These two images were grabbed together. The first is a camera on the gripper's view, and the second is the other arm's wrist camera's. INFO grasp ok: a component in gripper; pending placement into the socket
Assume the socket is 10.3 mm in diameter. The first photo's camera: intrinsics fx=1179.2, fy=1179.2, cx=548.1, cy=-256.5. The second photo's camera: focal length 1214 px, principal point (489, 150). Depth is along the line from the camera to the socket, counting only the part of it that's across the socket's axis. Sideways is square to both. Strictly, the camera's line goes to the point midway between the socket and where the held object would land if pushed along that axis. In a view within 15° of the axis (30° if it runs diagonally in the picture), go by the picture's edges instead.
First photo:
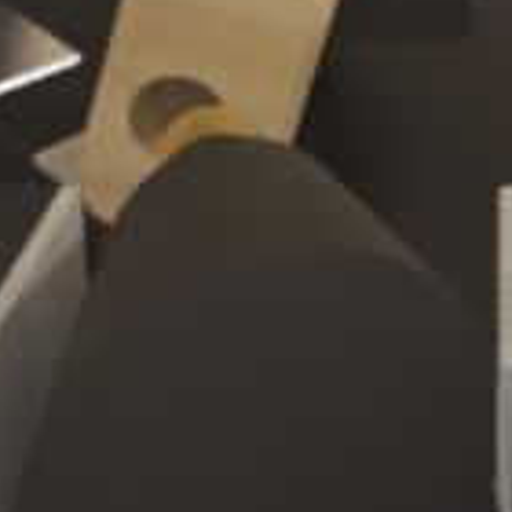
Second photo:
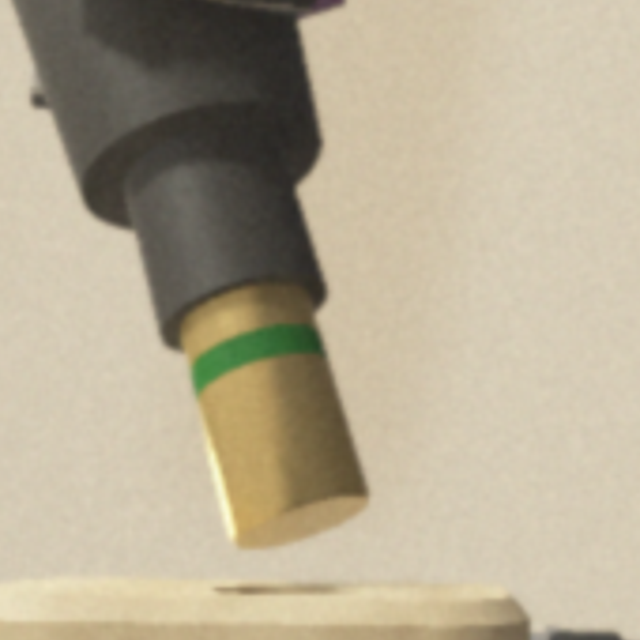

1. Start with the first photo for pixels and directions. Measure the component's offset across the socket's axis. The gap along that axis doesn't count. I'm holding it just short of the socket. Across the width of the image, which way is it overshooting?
To the right.
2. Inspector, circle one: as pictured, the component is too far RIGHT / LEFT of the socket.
Right
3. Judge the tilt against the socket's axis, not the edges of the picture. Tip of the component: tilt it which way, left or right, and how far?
9° to the right
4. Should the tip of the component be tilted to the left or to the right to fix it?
The tip should be tilted to the right.
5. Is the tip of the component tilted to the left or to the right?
The tip is tilted to the left.
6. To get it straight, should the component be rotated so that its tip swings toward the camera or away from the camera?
Toward the camera
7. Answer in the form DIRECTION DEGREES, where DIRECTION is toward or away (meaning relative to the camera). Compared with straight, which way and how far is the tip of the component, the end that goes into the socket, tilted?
away 22
